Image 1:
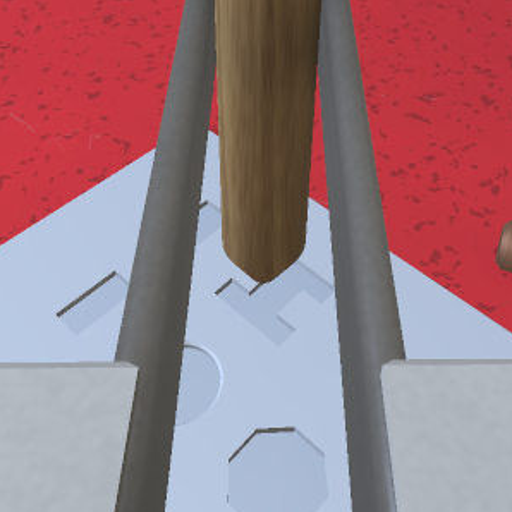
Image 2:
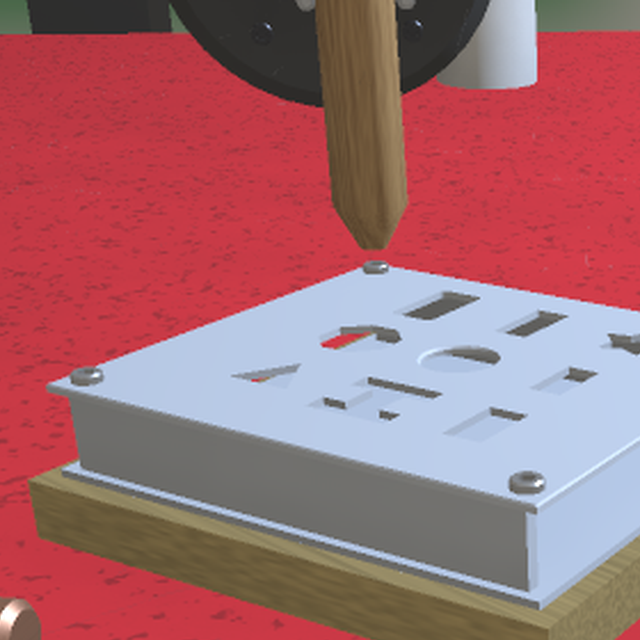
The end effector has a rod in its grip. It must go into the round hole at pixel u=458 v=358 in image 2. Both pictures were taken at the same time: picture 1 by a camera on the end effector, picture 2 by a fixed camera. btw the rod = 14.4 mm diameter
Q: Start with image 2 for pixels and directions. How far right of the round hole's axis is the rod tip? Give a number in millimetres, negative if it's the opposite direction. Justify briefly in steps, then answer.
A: Leading end at [373, 247], round hole at [458, 358]
Gap along the axis ≈ 26.0 mm
Pushed straight in, it lands at [383, 372]
Its miss has a component of 76.4 px left
Scale that way ≈ 4.92 px/mm
Offset = 76.4 / 4.92 = 15.5 mm
Answer: -15.5

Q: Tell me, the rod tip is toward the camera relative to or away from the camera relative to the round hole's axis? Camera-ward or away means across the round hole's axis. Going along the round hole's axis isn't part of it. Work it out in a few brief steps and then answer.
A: Image 2: leading end at [373, 247], round hole at [458, 358]
Image 1: leading end at [263, 271], round hole at [178, 380]
Let g be the gap along the axis, d the offset away from image 2's camera, and s the offset to the right in image 2
s ≈ -15.5 mm
In image 2 it looks 22.3 mm out along the axis: 0.94 g + 0.33 d + 0.01 s = 22.3
In image 1 it looks 14.9 mm out along the axis: 0.51 g - 0.82 d + 0.24 s = 14.9
Solving: g = 26.2 mm, d = -6.4 mm
Answer: Toward
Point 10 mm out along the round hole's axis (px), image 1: [175, 350]
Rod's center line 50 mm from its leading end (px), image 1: [267, 40]
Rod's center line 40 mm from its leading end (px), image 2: [357, 34]
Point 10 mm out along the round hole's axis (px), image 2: [456, 312]
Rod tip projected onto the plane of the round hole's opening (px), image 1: [262, 355]
